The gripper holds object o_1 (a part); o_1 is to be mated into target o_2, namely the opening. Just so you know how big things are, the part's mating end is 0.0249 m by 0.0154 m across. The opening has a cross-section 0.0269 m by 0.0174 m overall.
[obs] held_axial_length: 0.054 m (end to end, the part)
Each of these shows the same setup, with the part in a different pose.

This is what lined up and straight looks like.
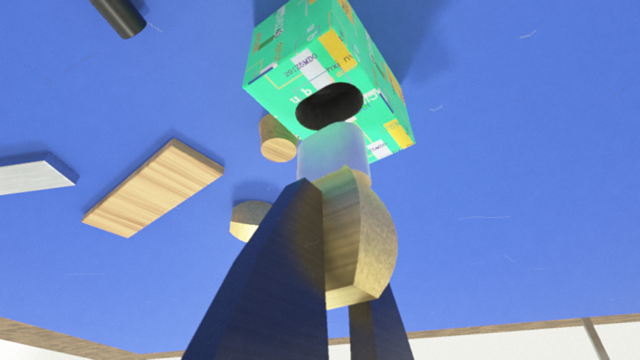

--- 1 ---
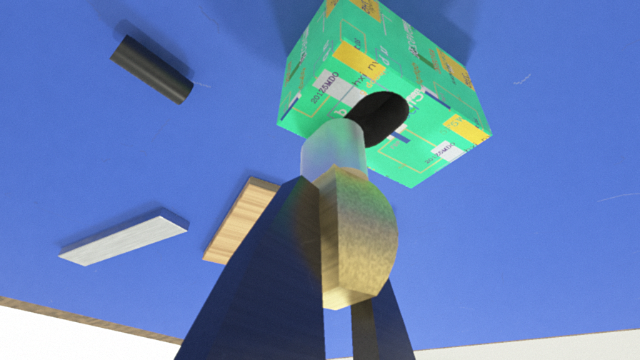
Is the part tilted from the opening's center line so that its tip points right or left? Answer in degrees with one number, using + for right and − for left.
-2.1
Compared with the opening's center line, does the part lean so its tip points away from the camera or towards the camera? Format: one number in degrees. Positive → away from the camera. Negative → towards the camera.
-1.7
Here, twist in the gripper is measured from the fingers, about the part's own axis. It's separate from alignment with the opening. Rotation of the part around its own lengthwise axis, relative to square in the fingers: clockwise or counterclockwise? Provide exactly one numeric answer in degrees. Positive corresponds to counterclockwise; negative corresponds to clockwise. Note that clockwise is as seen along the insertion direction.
17.7
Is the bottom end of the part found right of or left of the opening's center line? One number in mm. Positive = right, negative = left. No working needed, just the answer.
-14

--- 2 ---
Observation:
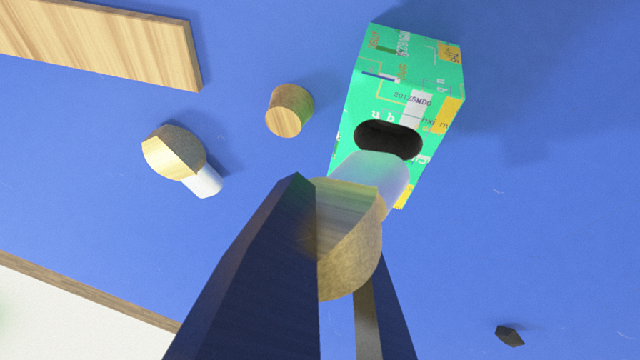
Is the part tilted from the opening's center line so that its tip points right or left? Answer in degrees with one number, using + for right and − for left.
19.0
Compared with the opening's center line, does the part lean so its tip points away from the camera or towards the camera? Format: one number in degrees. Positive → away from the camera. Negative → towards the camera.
8.3
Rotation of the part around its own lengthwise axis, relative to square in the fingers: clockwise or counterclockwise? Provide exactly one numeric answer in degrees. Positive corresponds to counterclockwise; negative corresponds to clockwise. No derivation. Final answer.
-13.7
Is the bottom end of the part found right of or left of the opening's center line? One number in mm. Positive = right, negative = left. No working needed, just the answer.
-2

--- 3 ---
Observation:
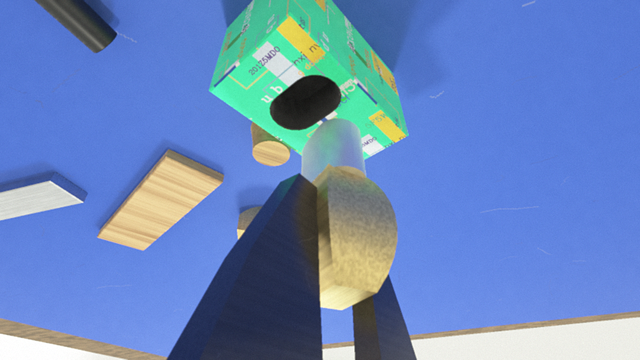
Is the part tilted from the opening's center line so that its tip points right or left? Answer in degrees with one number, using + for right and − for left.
-0.2
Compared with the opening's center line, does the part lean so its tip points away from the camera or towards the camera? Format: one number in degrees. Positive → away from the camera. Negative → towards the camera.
-0.2
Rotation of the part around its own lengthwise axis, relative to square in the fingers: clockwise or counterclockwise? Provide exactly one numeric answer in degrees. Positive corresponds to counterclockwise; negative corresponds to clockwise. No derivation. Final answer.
25.2
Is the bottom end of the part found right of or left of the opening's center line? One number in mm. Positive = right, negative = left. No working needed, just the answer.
9

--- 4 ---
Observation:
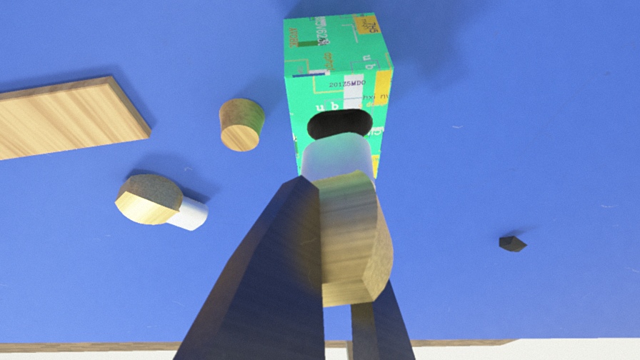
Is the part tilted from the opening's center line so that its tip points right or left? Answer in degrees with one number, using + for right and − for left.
5.0
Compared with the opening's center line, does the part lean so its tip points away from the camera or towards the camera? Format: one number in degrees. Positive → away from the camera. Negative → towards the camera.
8.0
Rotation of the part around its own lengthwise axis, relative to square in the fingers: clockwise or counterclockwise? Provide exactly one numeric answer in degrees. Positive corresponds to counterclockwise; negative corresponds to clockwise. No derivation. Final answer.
-16.1
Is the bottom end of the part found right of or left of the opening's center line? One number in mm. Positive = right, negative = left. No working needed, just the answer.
-3
